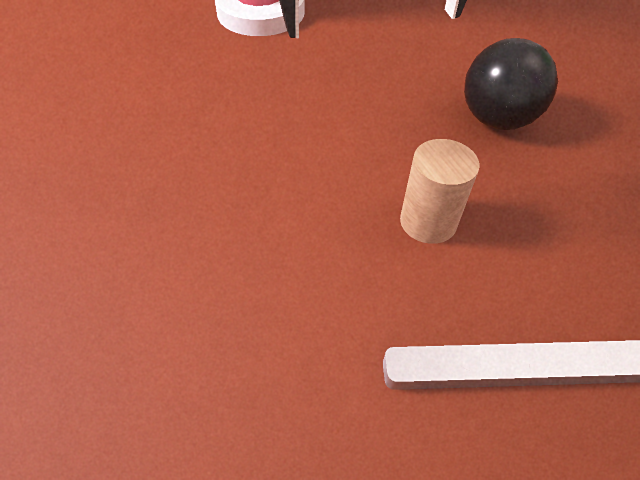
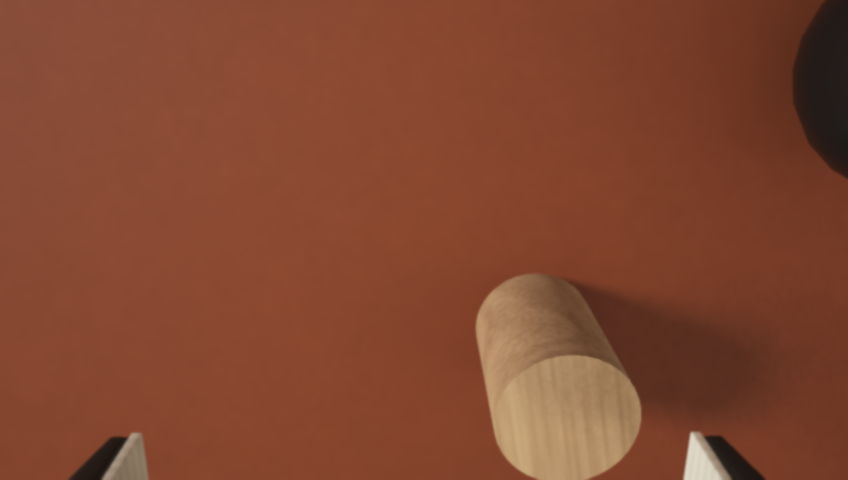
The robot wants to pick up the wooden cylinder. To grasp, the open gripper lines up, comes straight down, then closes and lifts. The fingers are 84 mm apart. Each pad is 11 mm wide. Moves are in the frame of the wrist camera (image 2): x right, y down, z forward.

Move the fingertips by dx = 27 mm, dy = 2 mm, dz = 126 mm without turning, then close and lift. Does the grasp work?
Yes

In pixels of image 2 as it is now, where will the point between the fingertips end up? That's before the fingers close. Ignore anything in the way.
(501, 349)

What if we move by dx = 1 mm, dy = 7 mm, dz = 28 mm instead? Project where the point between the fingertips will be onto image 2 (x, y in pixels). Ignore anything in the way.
(421, 454)

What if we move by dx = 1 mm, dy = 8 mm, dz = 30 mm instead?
(422, 454)

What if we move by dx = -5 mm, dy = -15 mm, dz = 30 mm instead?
(391, 338)

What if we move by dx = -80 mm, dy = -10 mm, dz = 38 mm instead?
(37, 356)
